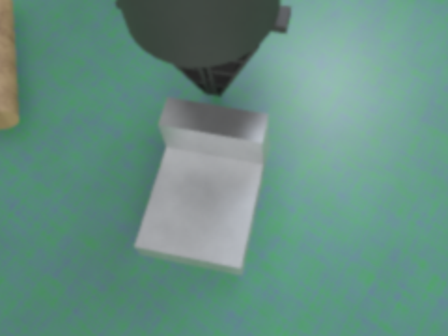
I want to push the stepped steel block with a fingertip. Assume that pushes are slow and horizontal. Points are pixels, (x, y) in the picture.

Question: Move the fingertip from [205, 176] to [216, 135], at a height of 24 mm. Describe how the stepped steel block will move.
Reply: It slides along with almost no turn.

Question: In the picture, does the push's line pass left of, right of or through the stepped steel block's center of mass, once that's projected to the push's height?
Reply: Through it

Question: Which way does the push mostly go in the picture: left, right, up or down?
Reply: up
